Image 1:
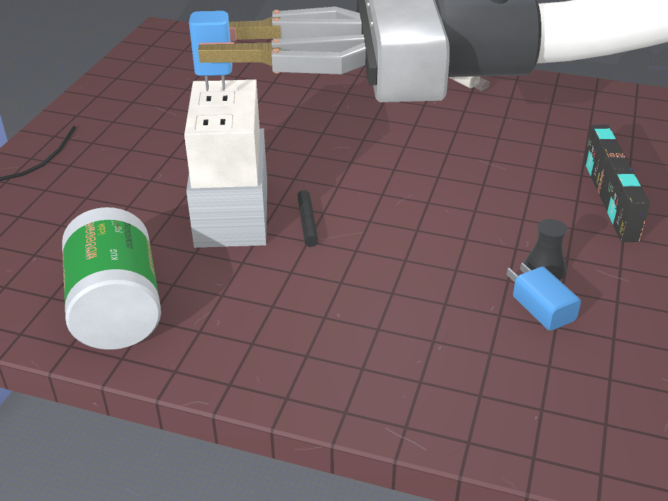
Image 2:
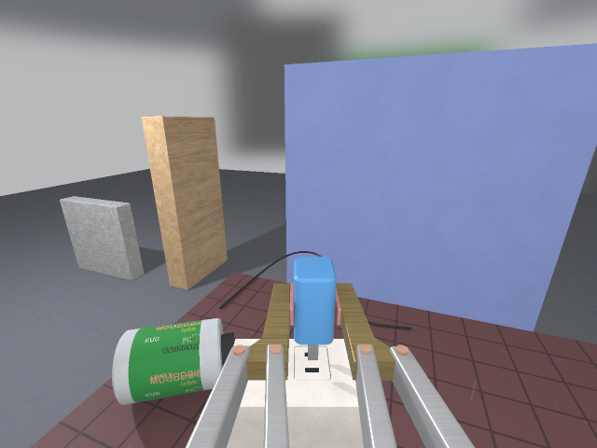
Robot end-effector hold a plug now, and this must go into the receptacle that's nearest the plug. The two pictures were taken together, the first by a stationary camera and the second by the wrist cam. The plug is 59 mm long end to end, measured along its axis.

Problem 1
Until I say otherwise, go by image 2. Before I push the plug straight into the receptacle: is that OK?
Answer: Yes. It's lined up and straight, so push it straight in.
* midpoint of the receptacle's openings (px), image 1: [216, 98]
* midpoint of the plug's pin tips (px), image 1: [215, 89]
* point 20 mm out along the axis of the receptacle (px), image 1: [214, 75]
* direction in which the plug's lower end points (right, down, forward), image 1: [0.00, 0.78, 0.63]
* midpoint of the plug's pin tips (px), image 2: [312, 351]
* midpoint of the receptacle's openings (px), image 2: [311, 361]
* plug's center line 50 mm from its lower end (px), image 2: [313, 281]
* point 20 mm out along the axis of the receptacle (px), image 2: [312, 336]
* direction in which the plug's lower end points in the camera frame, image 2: [0.00, 0.94, 0.34]
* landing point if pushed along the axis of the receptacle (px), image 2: [312, 361]
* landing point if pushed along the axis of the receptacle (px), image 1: [216, 98]
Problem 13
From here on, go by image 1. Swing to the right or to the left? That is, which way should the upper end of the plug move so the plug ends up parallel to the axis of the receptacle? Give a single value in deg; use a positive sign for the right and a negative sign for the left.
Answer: 0
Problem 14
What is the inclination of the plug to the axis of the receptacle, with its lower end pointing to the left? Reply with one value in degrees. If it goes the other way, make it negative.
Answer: 0
